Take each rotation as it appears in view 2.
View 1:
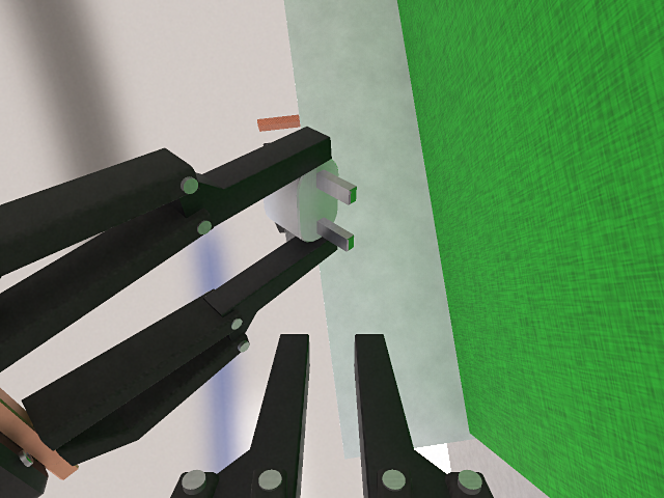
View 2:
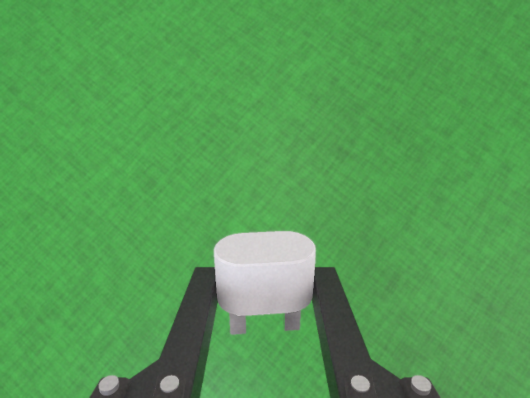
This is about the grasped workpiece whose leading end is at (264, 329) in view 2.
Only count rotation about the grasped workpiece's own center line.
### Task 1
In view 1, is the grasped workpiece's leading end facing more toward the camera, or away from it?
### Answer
Toward
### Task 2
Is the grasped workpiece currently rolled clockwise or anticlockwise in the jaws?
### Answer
Anticlockwise
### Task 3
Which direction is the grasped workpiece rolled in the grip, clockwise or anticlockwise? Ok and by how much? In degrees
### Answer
Anticlockwise, 6°
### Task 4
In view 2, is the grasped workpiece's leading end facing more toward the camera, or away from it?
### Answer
Away
